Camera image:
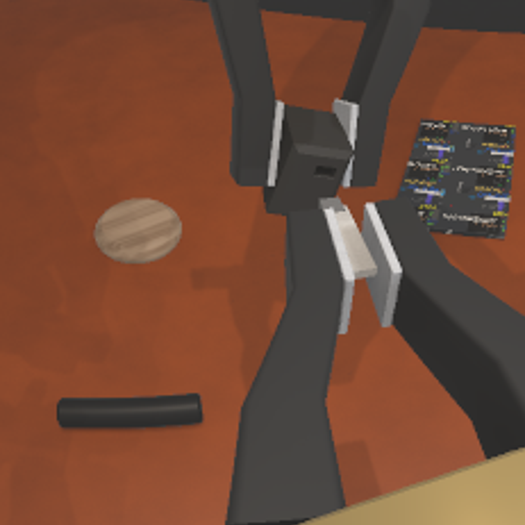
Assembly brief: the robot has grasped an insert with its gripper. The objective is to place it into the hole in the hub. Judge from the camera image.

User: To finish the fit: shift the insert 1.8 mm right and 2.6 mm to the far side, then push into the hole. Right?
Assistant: Not yet. That move goes the wrong way. Swing the insert's tail end 3° left and 5° to the far side, pivoting on its tip. Twist it 17° clockwise, as seen from its tail end. Move the insert 1.8 mm right and 2.6 mm to the near side. Then guide it straight in.

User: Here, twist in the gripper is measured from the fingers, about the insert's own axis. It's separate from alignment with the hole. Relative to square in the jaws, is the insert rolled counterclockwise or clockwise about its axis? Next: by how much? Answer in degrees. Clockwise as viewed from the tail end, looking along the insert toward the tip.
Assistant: Can't tell exactly from this view: probably between 22° clockwise and 15° counterclockwise. I'd look again from closer, or from another side.

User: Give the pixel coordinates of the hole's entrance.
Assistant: (325, 172)

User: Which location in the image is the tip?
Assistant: (328, 201)

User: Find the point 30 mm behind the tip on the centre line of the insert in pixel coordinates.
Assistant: (353, 257)

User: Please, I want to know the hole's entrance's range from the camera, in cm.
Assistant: 19.7 cm

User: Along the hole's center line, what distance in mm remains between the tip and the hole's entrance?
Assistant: 12.0 mm

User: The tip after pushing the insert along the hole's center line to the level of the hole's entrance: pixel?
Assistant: (322, 180)

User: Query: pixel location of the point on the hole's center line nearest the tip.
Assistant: (332, 193)

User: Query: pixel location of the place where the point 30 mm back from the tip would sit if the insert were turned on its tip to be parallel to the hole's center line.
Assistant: (349, 266)

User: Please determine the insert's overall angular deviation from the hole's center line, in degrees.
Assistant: 6°
